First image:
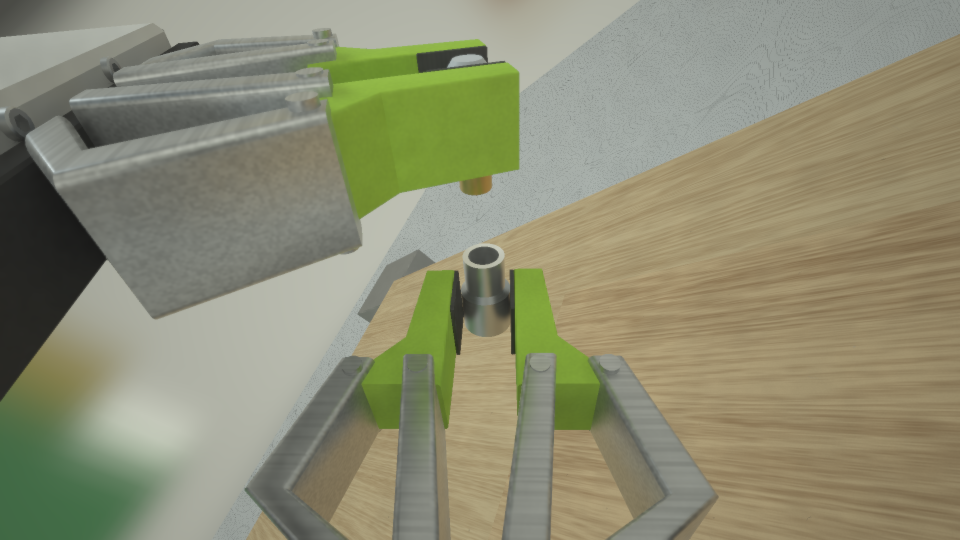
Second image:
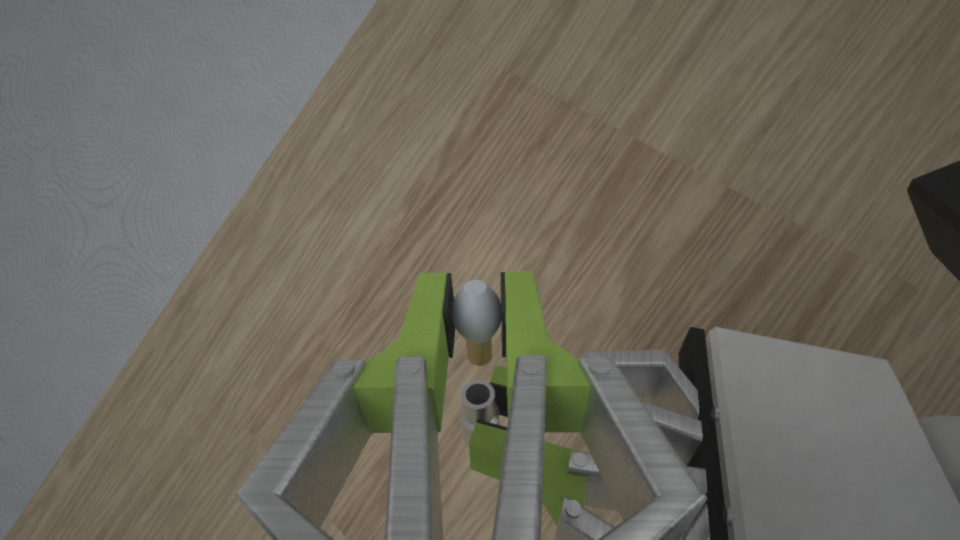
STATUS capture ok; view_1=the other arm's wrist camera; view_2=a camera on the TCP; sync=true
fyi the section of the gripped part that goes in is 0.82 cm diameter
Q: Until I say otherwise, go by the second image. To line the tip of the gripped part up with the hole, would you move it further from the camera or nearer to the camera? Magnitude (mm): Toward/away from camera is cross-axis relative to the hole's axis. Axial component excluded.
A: Further, 1.3 mm

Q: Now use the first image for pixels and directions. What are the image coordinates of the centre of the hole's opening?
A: [483, 255]

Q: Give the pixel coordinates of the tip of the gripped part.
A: [476, 187]

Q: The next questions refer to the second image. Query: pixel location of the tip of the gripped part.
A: [479, 356]

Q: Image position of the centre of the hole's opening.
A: [477, 394]

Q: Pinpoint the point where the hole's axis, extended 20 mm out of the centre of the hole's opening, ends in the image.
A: [474, 358]

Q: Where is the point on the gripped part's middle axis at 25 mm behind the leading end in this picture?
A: [475, 300]

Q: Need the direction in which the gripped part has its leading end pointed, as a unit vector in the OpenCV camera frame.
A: [0.04, 0.77, 0.64]

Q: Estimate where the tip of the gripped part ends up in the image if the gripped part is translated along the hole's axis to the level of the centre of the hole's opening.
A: [482, 396]

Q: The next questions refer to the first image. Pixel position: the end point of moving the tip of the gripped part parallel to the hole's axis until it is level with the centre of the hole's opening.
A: [481, 259]

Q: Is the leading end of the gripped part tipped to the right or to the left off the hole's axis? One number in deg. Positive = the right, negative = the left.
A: 0
